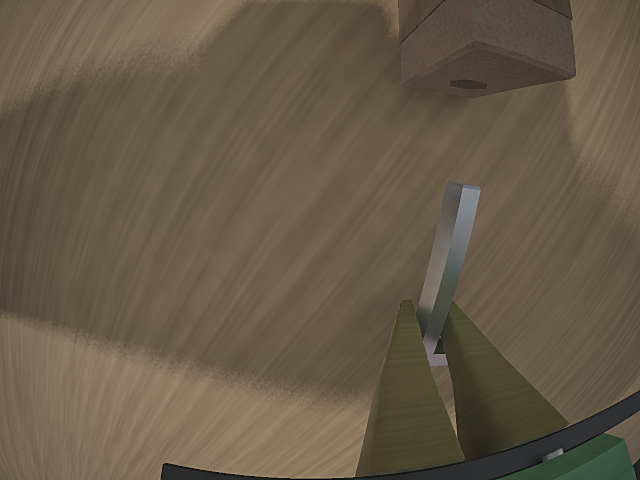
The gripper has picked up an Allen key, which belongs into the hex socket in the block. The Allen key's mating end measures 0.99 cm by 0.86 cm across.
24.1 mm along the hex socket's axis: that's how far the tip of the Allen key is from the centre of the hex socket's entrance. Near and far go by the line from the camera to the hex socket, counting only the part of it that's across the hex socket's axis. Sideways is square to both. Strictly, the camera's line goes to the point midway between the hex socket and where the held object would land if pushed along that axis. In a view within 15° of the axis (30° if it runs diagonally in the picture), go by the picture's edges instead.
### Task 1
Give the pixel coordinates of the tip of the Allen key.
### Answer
(464, 182)
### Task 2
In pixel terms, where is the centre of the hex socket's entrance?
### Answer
(467, 84)
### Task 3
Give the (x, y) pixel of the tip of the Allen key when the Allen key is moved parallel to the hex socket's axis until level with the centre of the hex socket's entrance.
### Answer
(468, 84)
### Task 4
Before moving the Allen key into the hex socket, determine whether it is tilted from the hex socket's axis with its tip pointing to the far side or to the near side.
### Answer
near side
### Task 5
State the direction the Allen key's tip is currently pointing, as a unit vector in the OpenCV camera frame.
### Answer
[0.09, -0.93, -0.37]
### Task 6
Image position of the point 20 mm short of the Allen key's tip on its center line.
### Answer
(447, 258)
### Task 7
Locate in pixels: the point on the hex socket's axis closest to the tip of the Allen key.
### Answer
(463, 182)
